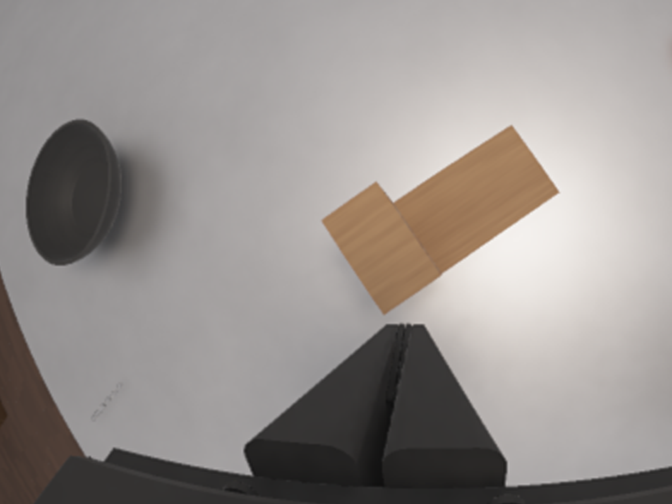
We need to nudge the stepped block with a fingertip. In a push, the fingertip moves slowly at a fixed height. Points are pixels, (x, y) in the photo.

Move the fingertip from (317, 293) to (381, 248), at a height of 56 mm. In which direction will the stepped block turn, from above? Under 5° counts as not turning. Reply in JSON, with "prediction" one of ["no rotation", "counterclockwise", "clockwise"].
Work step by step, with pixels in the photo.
In the photo, it goes mostly right.
The center of mass is at (421, 232). Projected to the push's height, it's at (417, 226).
The push's line passes through the center of mass.
Pushing right, through the center of mass, slides it with almost no turn.
Answer: {"prediction": "no rotation"}
